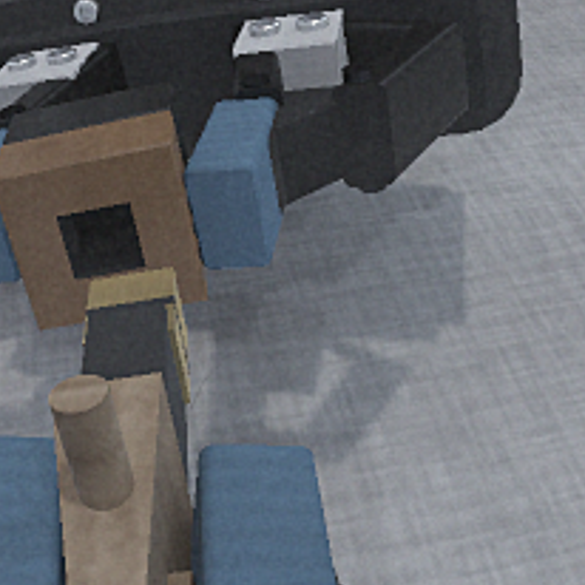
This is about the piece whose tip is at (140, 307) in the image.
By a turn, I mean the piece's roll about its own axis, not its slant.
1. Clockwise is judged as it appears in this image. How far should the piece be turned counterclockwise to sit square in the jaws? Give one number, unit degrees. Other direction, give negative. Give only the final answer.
-13
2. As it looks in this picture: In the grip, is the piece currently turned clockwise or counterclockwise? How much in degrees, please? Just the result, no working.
Counterclockwise, 13 degrees
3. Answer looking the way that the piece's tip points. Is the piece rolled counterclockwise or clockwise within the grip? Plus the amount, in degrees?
Counterclockwise, 13 degrees
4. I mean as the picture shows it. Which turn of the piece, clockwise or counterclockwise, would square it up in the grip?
Clockwise
